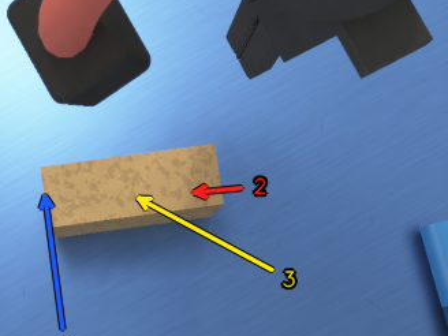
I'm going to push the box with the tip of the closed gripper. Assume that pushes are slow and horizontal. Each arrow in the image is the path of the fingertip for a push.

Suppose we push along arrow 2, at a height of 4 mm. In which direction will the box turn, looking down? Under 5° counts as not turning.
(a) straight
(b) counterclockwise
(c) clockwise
a
